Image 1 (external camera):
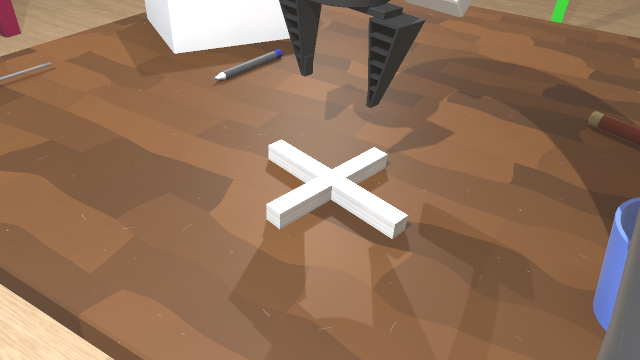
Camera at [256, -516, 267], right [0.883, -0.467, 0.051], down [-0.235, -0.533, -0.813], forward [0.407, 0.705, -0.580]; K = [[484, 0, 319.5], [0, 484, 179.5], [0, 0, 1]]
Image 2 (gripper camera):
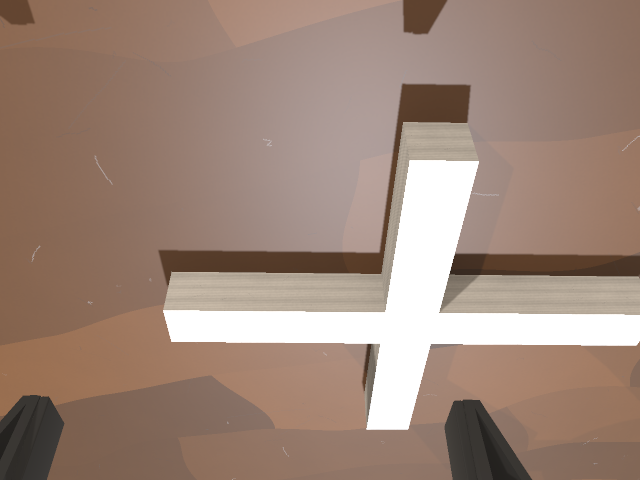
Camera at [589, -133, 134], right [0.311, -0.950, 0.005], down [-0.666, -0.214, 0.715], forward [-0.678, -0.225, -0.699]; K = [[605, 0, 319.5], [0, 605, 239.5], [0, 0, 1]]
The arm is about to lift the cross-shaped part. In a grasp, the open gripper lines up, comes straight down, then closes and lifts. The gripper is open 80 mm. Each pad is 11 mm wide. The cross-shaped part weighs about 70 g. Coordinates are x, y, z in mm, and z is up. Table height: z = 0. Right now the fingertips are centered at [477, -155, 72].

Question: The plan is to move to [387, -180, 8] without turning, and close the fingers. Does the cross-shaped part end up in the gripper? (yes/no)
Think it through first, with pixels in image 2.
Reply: Open fingertips: [168, 377] and [374, 379]
Their height above the table: 8 mm
Way in: a finger hits the cross-shaped part at [380, 390].
Answer: no

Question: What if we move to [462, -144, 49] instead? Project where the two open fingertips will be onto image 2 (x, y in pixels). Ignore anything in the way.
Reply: [36, 343] and [364, 347]

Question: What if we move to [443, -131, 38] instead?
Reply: [1, 339] and [293, 343]

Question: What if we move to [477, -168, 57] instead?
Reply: [135, 355] and [486, 359]

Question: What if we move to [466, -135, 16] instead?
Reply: [40, 230] and [331, 234]
